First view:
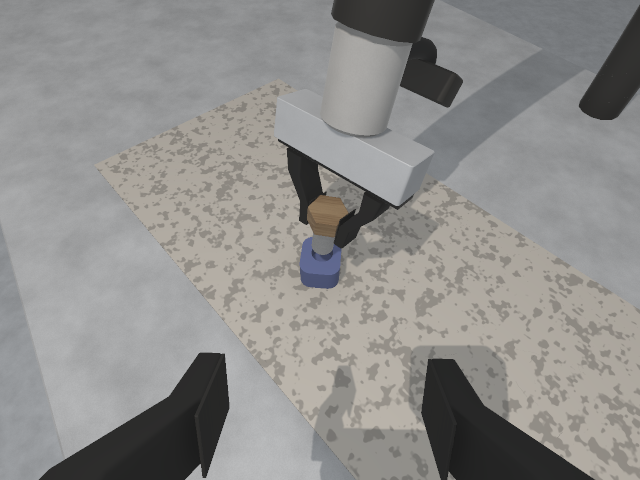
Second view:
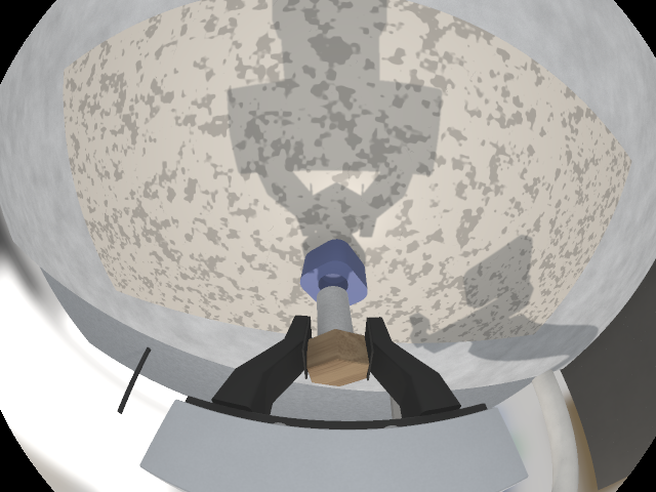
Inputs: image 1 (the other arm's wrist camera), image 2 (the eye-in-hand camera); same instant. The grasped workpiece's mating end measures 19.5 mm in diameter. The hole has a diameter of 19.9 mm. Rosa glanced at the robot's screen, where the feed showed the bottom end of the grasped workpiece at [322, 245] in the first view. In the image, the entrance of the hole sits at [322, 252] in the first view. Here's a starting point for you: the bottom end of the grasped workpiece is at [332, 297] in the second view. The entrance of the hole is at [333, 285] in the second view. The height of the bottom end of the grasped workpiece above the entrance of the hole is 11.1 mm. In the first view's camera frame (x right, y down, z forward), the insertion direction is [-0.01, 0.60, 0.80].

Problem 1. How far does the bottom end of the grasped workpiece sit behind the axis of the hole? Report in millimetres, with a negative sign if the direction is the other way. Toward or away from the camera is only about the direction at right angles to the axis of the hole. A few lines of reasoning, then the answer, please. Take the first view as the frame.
The first view: tip at [322, 245], hole at [322, 252]
The second view: tip at [332, 297], hole at [333, 285]
Let g be the gap along the axis, d the offset away from the first view's camera, and s the offset to the right in the first view
s ≈ 0.0 mm
In the first view it looks 6.4 mm out along the axis: 0.57 g + 0.82 d = 6.4
In the second view it looks 7.6 mm out along the axis: 0.69 g - 0.55 d - 0.47 s = 7.6
Solving: g = 11.1 mm, d = 0.1 mm
Answer: 0.1

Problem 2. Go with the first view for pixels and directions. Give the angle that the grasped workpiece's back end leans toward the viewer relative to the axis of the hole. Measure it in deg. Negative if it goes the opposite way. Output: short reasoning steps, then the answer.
If it were straight, the grasped workpiece would be seen about 36° from end-on
It's seen about 33° from end-on
Its back end leans 36 - 33 = 3° toward the viewer, so its tip points away from the viewer
Answer: 3

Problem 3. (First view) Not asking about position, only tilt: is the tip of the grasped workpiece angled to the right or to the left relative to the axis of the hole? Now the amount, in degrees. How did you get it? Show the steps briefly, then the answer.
Tip at [322, 245]
50 mm back along its center line: [328, 211]
If it were straight, that would be at [323, 208]
The difference has a component of 4.6 px to the right
At about 1.26 px/mm, that's 4.6 / 1.26 = 3.7 mm
Its back end leans asin(3.7 / 50) = 4° that way, so its tip points to the left
Answer: Left, 4°
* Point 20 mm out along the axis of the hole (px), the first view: [322, 239]
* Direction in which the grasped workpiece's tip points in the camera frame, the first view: [-0.08, 0.55, 0.83]
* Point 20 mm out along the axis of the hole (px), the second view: [332, 308]
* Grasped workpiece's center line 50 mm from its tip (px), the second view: [338, 370]
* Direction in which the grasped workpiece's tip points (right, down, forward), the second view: [-0.07, -0.56, 0.83]
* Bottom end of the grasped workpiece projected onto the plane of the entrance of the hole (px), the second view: [333, 285]
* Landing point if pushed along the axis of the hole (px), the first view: [322, 252]
